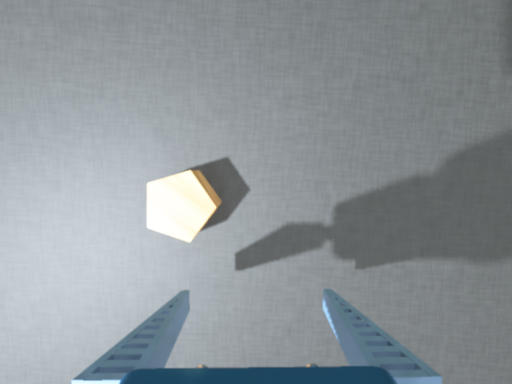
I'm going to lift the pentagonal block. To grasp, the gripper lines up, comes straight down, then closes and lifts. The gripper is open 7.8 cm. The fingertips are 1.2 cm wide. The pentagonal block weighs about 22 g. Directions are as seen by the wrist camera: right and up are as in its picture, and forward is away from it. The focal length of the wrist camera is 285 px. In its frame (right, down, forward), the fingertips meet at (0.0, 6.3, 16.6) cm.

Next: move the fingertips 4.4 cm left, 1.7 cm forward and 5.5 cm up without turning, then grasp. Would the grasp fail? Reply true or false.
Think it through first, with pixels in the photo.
Open fingertips: (126, 204) and (248, 203)
Their height above the table: 1.9 cm
Way in: clear.
The fingers overlap it by 1.0 cm from their tips.
Width at the pads: 4.1 cm
Once gripped, the pads press on it head-on.
Weight: about 22 g
Center of mass: (184, 203), 0.2 cm horizontally from the middle of where it's gripped
The pads can hold that.
Answer: false
